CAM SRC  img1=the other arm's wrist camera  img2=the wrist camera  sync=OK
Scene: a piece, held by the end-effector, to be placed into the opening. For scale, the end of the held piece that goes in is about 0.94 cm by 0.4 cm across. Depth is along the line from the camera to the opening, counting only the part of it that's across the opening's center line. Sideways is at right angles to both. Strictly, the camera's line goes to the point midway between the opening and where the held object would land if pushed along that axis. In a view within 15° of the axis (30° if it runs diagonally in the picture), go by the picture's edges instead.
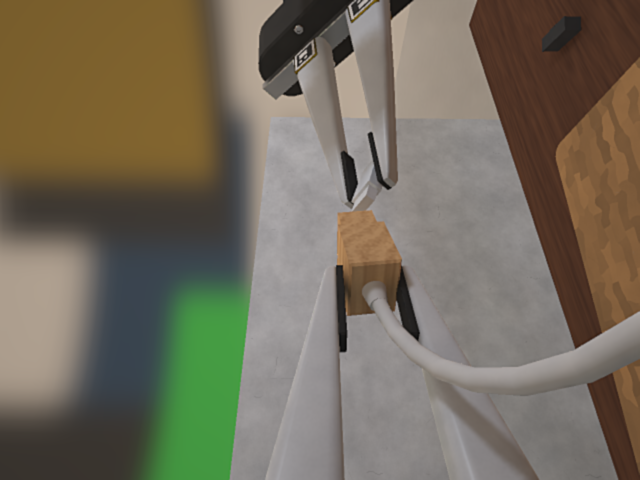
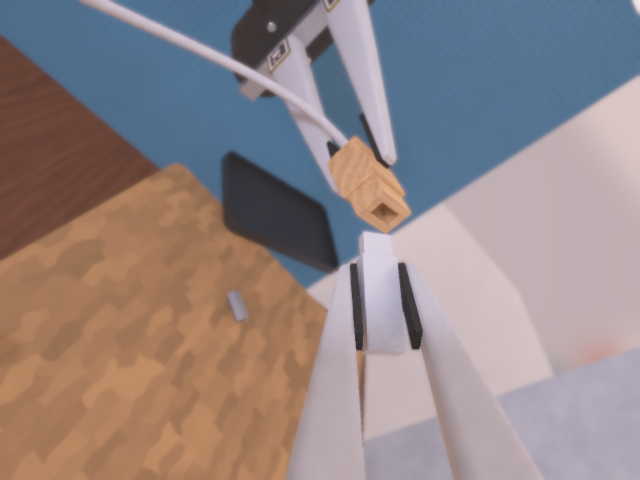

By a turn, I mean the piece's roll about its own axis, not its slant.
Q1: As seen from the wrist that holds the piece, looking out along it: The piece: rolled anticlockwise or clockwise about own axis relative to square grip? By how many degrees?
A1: clockwise, 18°
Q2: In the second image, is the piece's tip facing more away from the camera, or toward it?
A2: away
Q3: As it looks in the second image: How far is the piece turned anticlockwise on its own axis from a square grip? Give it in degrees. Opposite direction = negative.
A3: -18
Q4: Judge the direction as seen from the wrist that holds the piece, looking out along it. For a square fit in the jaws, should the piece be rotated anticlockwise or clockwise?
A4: anticlockwise
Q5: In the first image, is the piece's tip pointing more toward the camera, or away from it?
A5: toward
